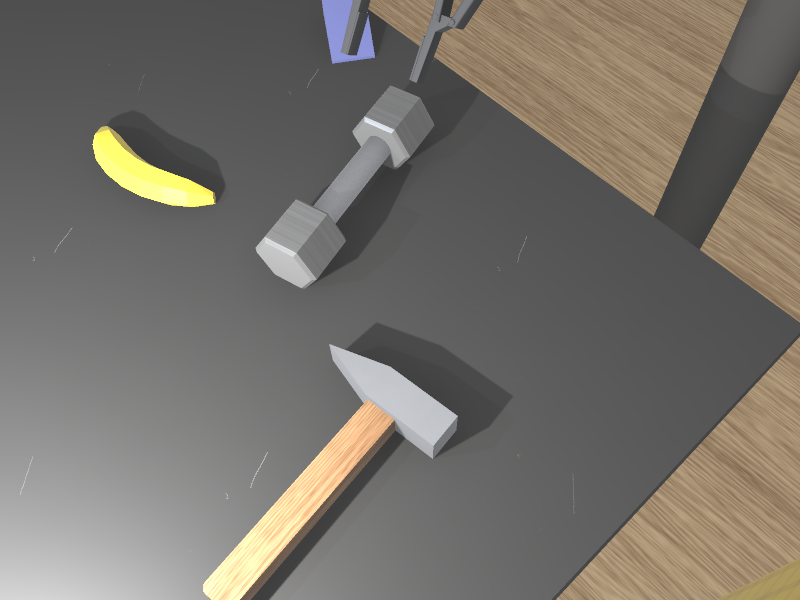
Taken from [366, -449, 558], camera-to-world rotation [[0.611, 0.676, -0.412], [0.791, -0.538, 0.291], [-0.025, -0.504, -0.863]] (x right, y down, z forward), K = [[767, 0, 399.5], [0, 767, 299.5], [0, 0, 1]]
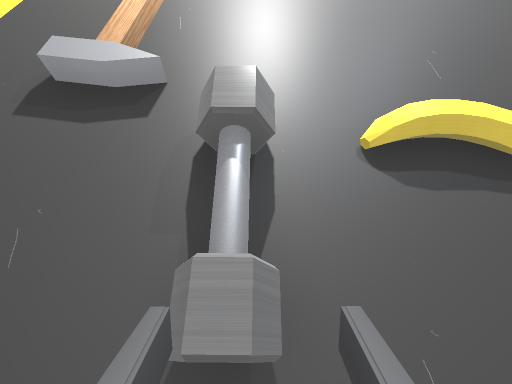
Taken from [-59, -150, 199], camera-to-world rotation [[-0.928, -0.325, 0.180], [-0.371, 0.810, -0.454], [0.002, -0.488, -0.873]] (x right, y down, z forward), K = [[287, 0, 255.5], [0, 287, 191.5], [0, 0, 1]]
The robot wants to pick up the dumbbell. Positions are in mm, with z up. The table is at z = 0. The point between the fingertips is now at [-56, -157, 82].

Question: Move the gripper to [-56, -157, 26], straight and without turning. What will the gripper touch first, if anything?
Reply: The dumbbell

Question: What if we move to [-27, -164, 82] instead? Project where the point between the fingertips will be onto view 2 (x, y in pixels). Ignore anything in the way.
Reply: [193, 280]

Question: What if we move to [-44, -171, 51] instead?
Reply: [241, 293]

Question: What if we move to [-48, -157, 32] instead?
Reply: [241, 329]

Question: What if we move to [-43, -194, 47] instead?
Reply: [258, 253]
